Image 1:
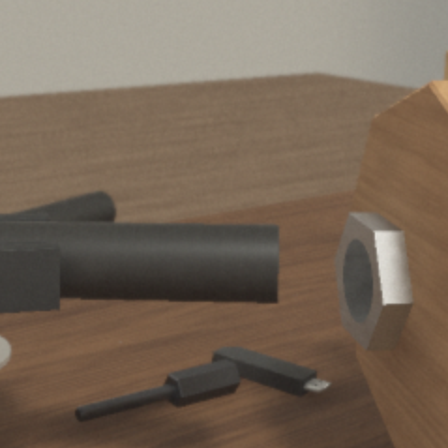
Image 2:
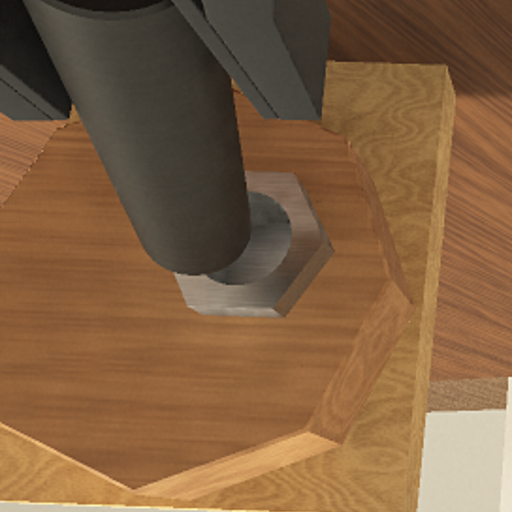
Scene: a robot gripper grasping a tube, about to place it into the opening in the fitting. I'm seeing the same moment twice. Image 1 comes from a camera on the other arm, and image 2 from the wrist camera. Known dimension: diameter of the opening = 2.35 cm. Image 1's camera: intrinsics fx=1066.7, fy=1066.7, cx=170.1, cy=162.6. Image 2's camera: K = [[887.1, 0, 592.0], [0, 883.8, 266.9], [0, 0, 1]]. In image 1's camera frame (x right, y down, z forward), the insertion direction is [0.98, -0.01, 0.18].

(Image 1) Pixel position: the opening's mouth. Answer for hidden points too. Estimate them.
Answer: [357, 280]
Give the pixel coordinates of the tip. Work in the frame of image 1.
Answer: [278, 263]
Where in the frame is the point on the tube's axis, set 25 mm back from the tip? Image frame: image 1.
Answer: [188, 262]
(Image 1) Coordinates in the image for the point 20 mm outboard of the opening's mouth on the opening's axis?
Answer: [288, 283]
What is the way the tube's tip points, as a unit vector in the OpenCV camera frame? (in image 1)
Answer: [0.99, 0.01, -0.11]
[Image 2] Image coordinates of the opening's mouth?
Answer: [241, 237]
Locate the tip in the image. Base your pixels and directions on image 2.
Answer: [196, 226]
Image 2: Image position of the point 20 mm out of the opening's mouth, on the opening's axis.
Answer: [206, 206]
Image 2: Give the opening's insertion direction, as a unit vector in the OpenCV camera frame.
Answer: [0.00, 0.30, 0.95]
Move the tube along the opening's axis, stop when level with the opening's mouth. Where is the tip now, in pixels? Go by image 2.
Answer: [238, 260]
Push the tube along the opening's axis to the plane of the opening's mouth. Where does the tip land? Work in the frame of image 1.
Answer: [358, 261]
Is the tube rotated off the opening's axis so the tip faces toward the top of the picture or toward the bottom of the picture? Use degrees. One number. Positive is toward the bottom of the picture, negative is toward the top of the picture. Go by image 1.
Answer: +3
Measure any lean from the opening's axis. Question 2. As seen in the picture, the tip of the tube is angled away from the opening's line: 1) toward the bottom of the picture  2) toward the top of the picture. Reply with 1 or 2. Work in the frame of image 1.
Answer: 1
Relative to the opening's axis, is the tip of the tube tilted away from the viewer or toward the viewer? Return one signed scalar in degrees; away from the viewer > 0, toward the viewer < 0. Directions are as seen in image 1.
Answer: -17
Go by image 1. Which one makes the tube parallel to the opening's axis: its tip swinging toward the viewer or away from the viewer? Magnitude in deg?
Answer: 17 deg away
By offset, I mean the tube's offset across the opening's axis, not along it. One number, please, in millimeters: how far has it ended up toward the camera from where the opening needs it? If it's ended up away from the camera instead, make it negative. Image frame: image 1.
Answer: +1.5 mm
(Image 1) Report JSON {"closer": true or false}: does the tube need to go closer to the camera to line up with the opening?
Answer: {"closer": false}
